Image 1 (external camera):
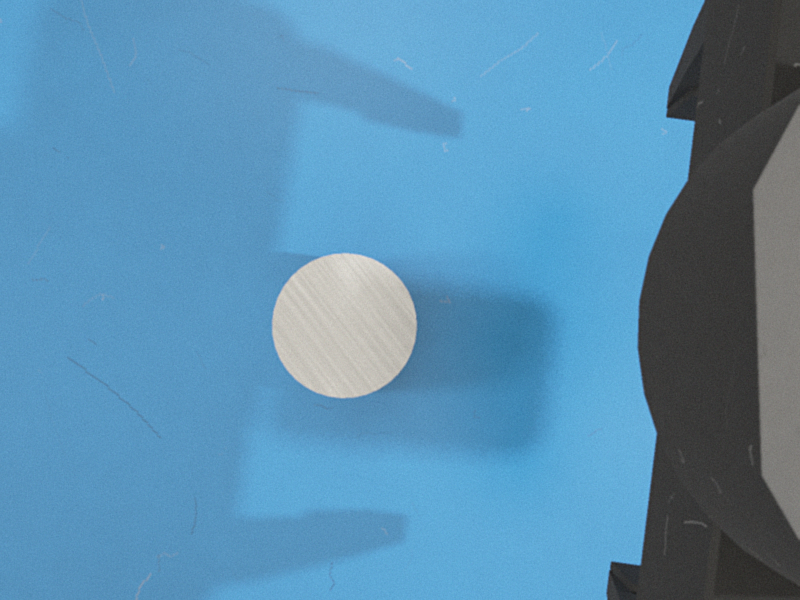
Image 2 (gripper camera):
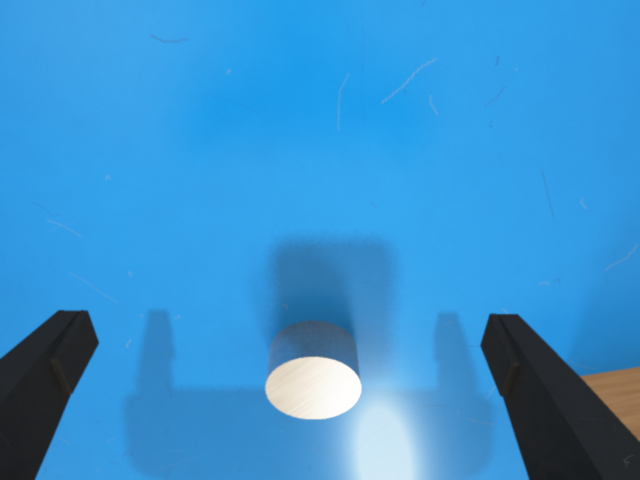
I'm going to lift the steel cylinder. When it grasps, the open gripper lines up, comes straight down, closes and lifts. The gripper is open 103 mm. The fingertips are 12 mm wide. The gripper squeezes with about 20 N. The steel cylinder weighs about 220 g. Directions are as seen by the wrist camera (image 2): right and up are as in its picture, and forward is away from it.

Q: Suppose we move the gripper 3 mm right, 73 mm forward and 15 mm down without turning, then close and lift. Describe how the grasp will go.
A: It slips out as the fingers close.

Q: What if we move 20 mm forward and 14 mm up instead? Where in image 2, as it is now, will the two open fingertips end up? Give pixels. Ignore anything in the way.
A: (126, 268) and (461, 272)

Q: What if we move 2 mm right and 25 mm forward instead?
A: (138, 311) and (461, 314)

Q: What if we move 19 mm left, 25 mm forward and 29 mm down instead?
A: (73, 402) and (397, 403)

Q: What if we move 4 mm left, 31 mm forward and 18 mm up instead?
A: (127, 252) and (438, 256)
